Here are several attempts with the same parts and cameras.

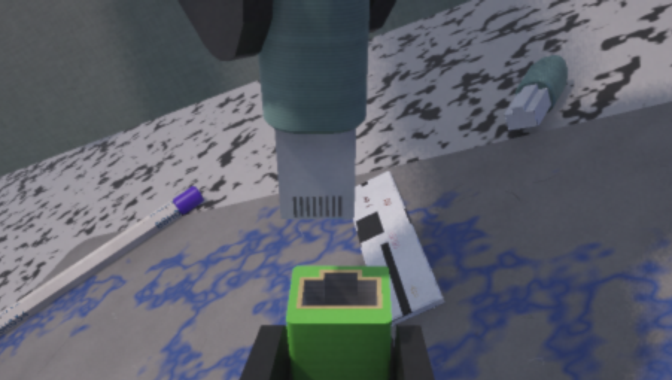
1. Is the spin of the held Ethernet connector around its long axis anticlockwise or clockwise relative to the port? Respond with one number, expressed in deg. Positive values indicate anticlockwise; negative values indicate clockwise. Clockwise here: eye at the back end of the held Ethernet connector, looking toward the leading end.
4.1
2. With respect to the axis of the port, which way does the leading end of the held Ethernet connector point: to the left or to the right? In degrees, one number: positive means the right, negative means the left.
-1.3
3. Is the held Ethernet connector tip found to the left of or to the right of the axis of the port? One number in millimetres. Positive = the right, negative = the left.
-3.1
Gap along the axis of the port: 11.8 mm

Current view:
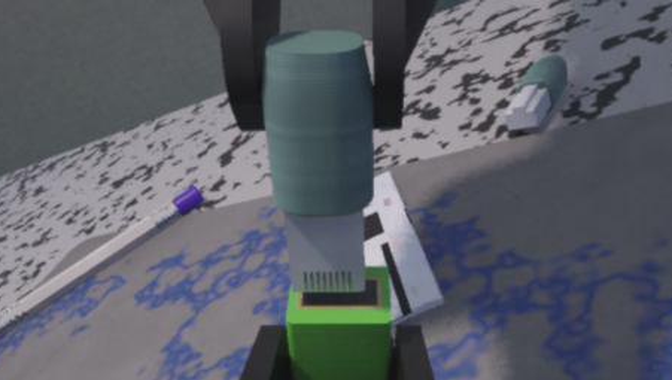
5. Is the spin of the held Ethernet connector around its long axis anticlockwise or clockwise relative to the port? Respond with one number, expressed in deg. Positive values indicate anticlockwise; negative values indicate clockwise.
-0.6
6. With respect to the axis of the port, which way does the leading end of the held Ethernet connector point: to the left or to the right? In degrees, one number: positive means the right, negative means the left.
1.0
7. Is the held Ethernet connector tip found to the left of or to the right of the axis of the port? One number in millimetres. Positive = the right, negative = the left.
-1.7
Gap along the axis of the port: 2.1 mm

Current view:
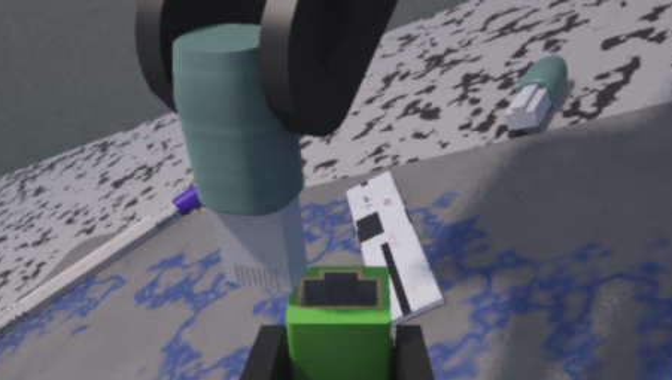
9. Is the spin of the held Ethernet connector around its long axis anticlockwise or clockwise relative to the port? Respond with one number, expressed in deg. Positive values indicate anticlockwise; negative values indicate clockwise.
-19.4
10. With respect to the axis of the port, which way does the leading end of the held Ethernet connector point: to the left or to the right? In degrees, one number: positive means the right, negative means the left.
2.8
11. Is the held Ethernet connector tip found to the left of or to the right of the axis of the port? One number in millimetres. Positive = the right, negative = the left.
-11.6
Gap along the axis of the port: 3.0 mm

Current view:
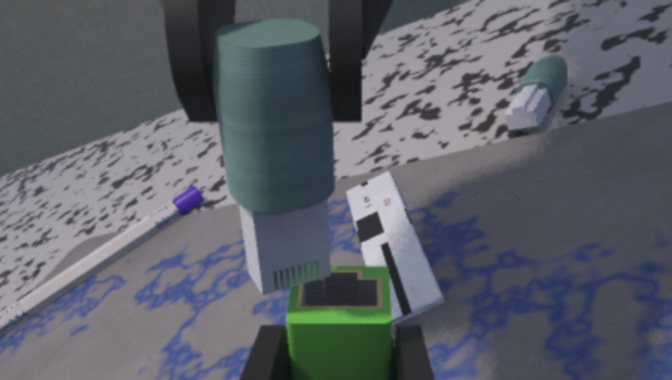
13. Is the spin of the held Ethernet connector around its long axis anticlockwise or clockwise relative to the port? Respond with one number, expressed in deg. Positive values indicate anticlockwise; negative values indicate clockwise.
26.6
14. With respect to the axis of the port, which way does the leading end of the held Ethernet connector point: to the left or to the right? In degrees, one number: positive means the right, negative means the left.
0.0
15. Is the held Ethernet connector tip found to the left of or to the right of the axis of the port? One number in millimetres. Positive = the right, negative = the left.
-8.0
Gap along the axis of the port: 3.7 mm

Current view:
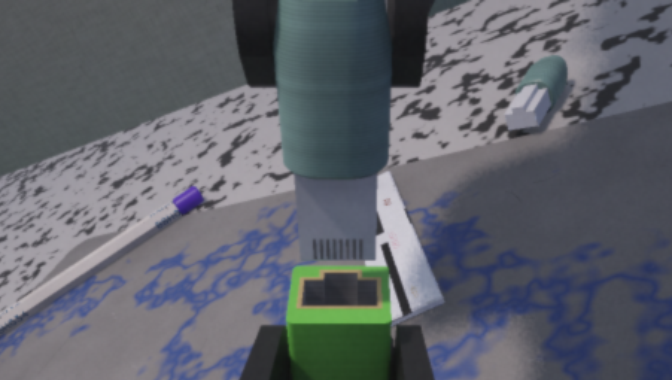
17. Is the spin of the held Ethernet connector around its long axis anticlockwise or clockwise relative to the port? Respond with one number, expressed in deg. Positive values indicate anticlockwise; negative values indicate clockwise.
0.0
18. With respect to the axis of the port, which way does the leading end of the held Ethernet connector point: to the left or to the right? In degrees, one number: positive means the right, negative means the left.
0.0
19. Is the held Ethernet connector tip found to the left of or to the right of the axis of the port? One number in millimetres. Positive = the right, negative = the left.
0.0
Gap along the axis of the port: 8.3 mm

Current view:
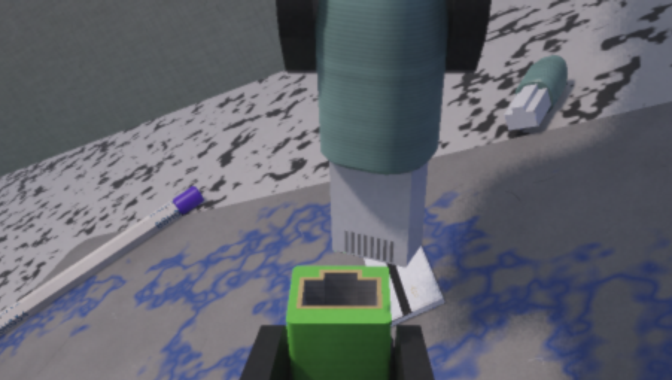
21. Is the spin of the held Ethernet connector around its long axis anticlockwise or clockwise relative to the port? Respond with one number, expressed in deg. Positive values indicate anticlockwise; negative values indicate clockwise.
-23.7
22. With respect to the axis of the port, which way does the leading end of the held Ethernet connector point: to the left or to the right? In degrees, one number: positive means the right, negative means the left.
0.0
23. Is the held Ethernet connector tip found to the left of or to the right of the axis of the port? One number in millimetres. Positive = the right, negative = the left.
5.9
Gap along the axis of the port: 11.7 mm

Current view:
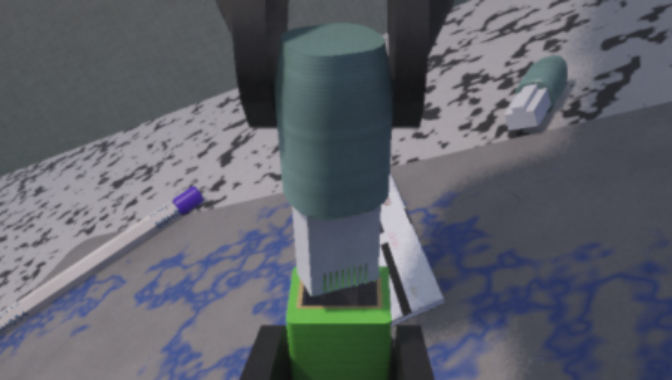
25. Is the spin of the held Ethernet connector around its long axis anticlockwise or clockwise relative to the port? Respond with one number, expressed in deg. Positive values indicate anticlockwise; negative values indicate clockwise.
23.6
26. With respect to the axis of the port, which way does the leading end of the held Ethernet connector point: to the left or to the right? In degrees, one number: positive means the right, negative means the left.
-0.4
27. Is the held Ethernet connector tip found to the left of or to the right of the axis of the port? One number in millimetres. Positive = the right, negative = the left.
-0.3
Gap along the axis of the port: 3.2 mm

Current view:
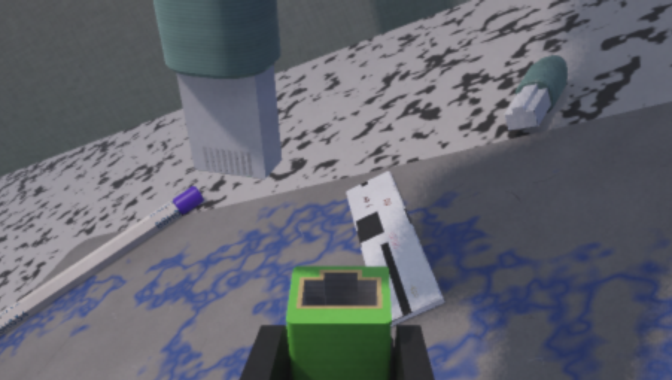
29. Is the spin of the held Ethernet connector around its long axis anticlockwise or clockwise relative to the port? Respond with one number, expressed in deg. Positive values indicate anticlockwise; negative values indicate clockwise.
-16.1
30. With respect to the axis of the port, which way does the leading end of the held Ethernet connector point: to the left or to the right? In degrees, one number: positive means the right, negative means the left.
0.0
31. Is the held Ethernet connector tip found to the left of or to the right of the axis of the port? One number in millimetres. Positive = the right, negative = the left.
-14.3
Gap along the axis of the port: 19.3 mm
